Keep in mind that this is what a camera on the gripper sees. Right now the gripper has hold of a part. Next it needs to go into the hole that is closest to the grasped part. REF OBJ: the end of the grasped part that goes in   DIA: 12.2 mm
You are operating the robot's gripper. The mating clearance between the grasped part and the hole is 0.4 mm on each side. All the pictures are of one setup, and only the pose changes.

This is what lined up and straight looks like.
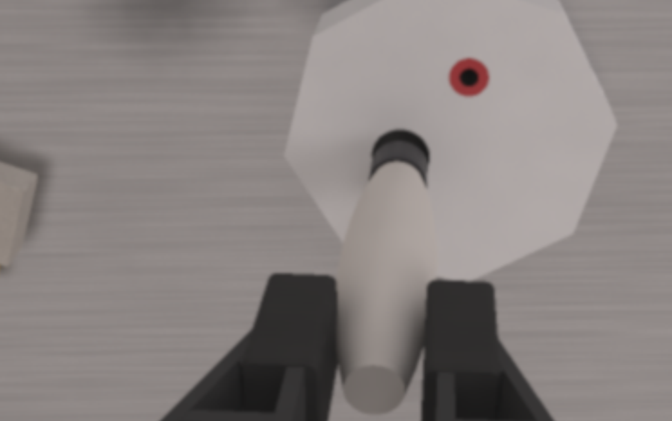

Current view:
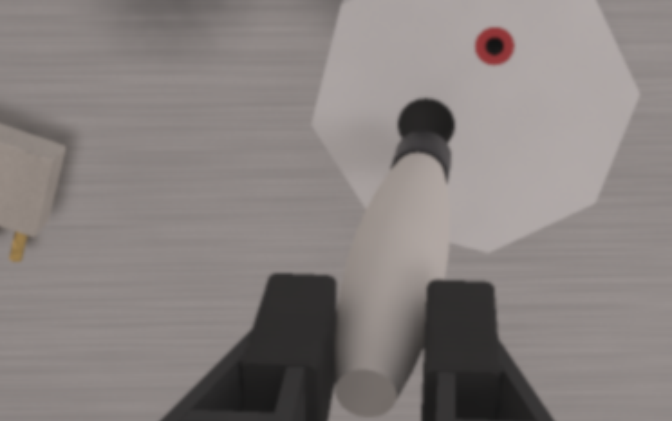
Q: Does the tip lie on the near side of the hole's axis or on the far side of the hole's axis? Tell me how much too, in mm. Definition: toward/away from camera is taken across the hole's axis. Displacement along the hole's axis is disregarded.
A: far side, 2.5 mm
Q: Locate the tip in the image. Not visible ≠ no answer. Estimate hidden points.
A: (423,155)

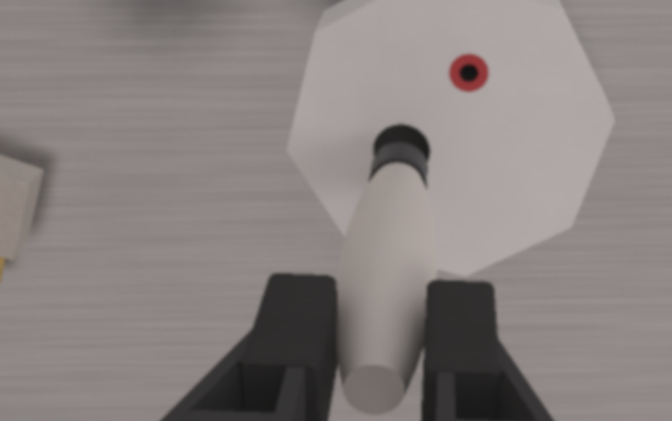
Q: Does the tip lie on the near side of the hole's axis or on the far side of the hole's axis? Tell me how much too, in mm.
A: far side, 0.2 mm
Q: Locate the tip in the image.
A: (399,167)

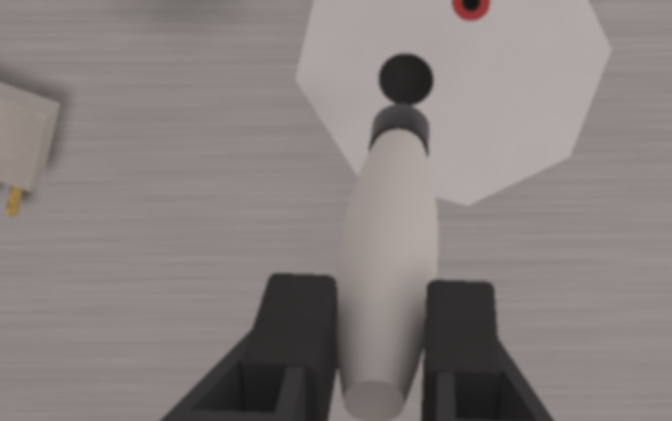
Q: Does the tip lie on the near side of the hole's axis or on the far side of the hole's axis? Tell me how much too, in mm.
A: far side, 2.0 mm
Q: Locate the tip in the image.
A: (401,127)
